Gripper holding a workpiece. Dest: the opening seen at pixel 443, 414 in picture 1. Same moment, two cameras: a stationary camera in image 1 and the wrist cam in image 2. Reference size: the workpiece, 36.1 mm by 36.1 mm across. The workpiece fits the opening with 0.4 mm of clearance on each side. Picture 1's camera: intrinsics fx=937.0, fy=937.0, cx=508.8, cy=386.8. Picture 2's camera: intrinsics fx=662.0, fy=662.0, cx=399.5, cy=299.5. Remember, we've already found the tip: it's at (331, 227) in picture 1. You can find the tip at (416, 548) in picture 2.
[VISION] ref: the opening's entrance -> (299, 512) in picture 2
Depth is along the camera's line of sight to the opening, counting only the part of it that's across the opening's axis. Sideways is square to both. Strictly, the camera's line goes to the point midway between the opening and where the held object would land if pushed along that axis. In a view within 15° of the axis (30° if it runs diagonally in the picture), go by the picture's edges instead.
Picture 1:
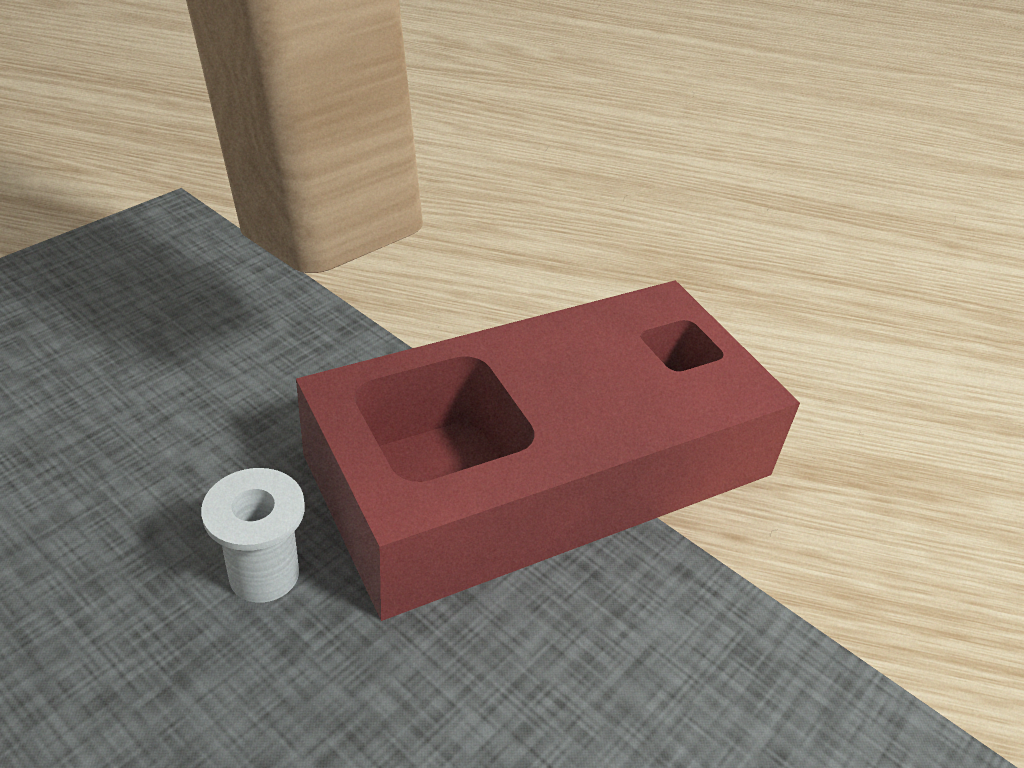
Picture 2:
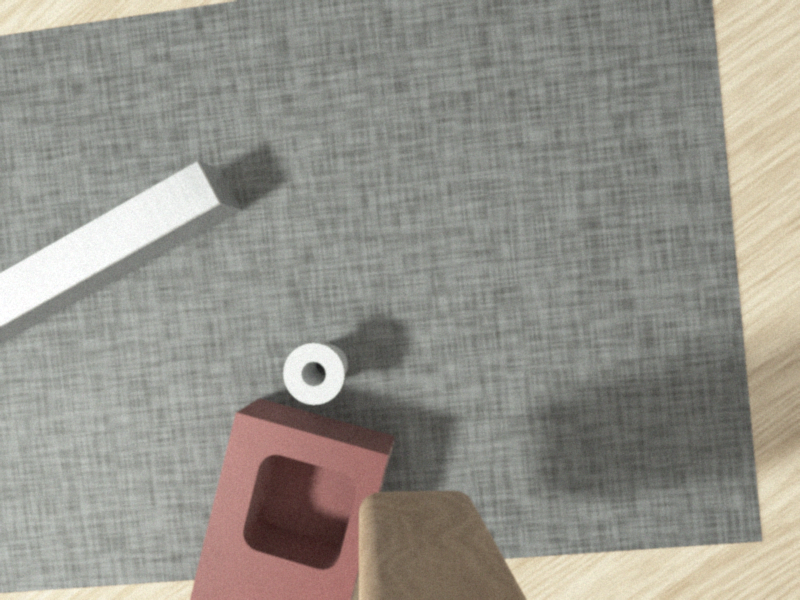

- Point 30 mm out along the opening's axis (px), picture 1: (448, 319)
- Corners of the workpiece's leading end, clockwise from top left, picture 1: (234, 228), (351, 184), (431, 226), (309, 278)
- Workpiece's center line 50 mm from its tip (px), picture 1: (296, 20)
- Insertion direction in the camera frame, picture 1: [-0.08, 0.73, 0.67]
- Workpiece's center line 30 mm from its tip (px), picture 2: (427, 591)
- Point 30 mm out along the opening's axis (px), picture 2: (276, 545)
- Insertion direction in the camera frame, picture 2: [0.09, -0.04, 1.00]
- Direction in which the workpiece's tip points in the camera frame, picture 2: [-0.07, -0.01, 1.00]
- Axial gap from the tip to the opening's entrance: 3.05 cm
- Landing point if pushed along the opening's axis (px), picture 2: (422, 513)
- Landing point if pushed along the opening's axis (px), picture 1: (337, 323)

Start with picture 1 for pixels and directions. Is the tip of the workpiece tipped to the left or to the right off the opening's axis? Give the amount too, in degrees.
Right, 6°

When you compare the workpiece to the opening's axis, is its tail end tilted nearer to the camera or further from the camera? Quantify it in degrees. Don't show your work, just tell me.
Further, 6°

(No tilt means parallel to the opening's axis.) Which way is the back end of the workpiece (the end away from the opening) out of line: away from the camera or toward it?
Away from the camera

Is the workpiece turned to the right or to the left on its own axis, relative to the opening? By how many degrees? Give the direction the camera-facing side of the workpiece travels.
Right, 15°

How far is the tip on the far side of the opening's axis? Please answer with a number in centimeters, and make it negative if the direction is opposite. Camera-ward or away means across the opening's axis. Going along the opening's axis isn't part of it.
3.57

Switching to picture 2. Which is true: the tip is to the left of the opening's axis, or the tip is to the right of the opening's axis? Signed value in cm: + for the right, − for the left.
4.12

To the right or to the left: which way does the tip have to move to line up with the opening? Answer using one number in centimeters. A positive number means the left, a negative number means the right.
4.12
